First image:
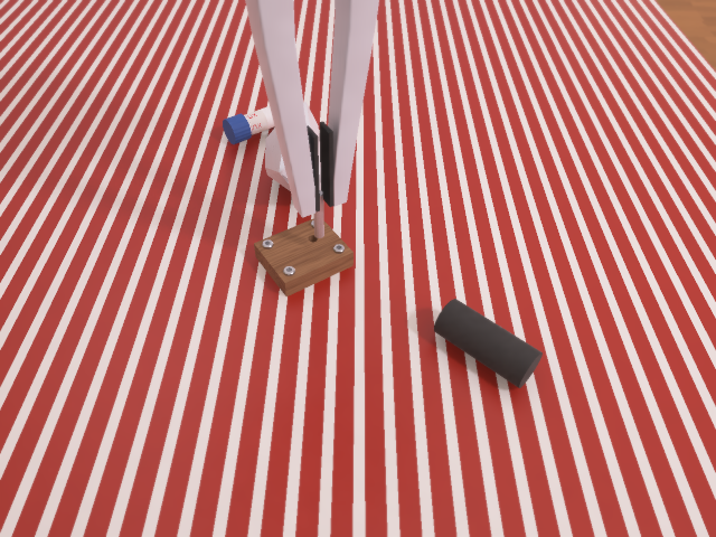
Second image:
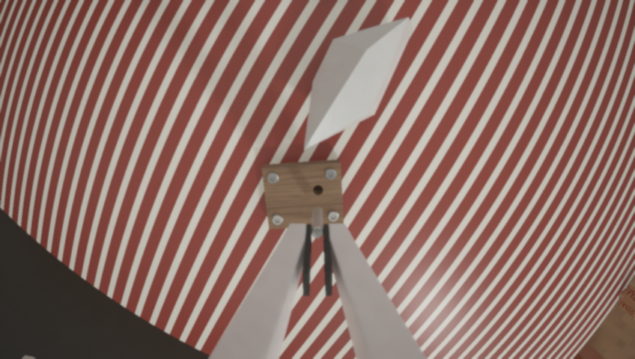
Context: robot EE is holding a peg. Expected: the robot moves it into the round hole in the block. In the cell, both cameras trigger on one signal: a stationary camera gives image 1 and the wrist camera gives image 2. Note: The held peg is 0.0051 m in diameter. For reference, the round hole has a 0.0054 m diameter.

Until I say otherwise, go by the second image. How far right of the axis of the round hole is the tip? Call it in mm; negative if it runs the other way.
-0.3
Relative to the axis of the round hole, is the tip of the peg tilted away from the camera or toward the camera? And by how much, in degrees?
0 deg
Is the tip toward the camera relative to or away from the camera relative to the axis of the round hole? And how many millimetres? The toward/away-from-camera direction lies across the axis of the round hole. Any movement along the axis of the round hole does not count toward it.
Away, 8.5 mm
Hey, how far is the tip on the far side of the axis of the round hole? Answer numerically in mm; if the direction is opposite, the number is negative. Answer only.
8.5
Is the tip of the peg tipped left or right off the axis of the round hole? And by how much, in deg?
0 deg
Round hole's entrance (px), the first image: (313, 238)
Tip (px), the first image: (319, 235)
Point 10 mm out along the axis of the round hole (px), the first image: (312, 224)
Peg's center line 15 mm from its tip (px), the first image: (318, 213)
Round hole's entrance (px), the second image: (318, 190)
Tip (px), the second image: (317, 211)
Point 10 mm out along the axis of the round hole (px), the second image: (318, 195)
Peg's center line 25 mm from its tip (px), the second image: (317, 230)
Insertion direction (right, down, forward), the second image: [0.00, -0.23, 0.97]
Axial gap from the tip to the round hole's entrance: 9.4 mm
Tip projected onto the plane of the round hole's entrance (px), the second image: (317, 205)
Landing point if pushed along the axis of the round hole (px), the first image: (319, 248)
